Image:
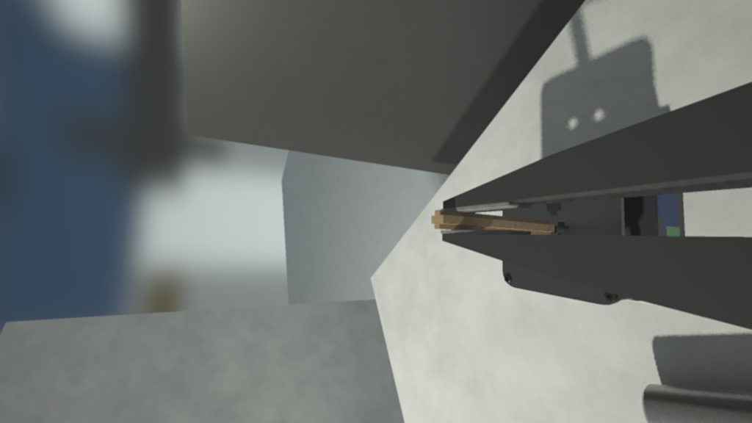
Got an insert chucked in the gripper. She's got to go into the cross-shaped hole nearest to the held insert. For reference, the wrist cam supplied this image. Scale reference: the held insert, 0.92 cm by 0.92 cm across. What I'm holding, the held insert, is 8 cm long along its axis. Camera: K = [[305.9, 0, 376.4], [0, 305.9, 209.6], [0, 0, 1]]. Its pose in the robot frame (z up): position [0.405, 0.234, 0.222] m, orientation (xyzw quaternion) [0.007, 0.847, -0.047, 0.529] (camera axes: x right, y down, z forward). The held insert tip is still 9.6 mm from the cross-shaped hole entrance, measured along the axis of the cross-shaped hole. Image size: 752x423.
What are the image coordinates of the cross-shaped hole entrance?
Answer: (561, 229)
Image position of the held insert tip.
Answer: (547, 228)
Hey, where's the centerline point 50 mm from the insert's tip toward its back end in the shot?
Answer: (484, 223)
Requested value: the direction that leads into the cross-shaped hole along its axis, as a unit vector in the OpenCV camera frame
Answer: [0.90, 0.07, 0.44]
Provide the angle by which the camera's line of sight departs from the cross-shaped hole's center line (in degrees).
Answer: 33°
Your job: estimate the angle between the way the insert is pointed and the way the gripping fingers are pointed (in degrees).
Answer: 90°
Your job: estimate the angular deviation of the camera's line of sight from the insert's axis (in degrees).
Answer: 35°
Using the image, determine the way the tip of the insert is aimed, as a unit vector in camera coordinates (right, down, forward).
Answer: [0.90, 0.08, 0.43]
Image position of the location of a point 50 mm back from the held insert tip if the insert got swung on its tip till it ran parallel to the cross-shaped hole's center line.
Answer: (484, 224)
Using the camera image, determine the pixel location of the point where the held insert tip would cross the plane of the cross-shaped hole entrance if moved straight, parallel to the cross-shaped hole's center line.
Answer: (557, 229)
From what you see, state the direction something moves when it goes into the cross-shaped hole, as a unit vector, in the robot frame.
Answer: [0.00, 0.00, -1.00]
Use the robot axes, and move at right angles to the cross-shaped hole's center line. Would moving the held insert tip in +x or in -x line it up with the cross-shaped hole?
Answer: -x
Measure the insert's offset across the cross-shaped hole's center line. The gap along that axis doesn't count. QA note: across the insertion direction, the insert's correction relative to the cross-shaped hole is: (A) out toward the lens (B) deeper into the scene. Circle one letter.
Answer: A
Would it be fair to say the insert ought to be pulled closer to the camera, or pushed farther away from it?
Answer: pulled
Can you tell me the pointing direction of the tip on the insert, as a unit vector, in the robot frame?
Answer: [0.00, 0.01, -1.00]
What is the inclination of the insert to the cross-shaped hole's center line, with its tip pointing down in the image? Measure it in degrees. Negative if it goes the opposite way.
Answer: +1
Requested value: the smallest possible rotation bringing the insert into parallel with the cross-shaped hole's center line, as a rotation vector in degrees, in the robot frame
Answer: [-1, 0, 0]
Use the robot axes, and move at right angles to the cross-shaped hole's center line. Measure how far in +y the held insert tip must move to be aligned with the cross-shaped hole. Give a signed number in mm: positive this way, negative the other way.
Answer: 0.0
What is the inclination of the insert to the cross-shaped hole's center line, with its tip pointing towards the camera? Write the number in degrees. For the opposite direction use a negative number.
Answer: 0
